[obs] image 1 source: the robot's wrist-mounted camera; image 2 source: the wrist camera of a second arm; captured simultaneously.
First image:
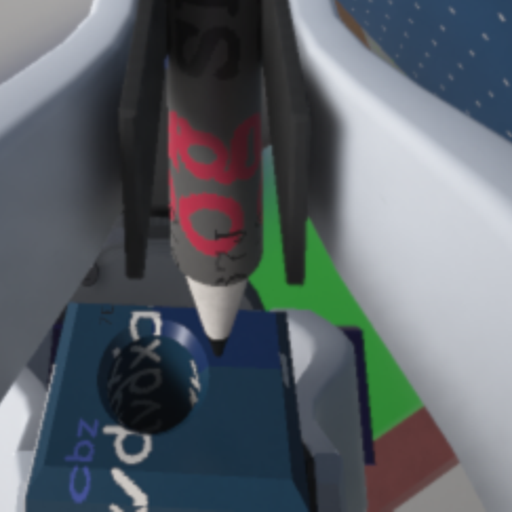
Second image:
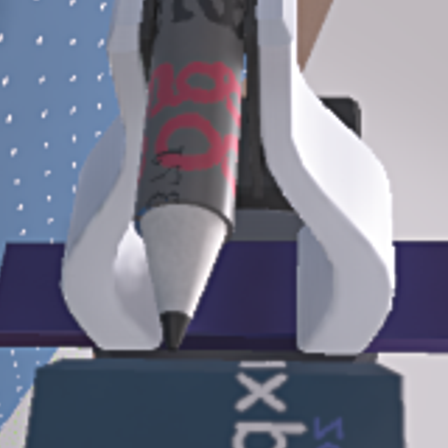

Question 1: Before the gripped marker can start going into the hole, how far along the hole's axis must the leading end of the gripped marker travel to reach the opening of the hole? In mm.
6 mm
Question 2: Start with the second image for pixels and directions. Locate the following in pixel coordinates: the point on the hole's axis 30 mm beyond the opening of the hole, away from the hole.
(259, 149)
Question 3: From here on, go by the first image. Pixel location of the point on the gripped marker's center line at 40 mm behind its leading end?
(214, 54)
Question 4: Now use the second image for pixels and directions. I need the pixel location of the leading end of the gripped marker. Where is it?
(172, 349)
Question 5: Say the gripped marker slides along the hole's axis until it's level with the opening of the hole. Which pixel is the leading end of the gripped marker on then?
(167, 402)
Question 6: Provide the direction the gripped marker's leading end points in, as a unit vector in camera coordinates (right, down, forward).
[-0.08, 0.91, -0.40]
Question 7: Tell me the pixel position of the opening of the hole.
(249, 396)
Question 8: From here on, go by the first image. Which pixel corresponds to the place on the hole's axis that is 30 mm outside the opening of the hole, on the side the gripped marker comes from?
(150, 162)
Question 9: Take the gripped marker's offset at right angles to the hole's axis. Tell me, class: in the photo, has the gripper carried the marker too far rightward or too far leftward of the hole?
It has carried it too far rightward.
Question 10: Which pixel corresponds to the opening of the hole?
(153, 372)
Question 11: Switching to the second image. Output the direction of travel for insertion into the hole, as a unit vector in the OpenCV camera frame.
[-0.07, 0.91, -0.41]
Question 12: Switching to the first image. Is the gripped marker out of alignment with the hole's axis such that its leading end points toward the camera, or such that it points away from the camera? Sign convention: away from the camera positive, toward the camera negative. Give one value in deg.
0
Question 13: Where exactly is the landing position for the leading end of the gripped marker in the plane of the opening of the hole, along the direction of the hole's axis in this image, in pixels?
(218, 394)
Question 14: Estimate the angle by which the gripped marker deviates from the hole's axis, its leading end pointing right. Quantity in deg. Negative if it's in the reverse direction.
0
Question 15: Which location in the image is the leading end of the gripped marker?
(218, 352)
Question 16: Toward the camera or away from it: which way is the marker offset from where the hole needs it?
Toward
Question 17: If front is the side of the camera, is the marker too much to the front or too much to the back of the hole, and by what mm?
Too much to the front, 3 mm.
